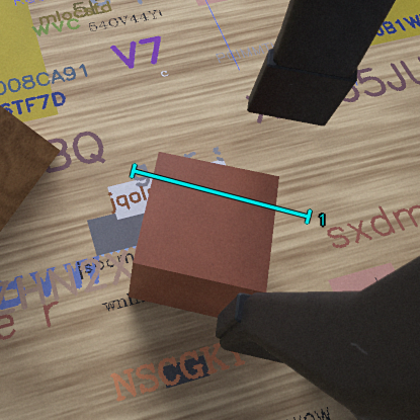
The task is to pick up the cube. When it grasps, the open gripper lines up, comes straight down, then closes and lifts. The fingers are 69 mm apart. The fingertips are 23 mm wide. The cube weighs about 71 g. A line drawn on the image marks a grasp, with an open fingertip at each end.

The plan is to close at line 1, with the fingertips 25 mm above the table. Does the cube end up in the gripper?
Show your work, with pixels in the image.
Open fingertips: [133, 170] and [308, 216]
Way in: clear.
The fingers overlap it by 18 mm from their tips.
Width at the pads: 42 mm
Once gripped, the pads press on it head-on.
Weight: about 71 g
Center of mass: [197, 241], 18 mm horizontally from the middle of where it's gripped
The pads can hold that.
Answer: Yes.
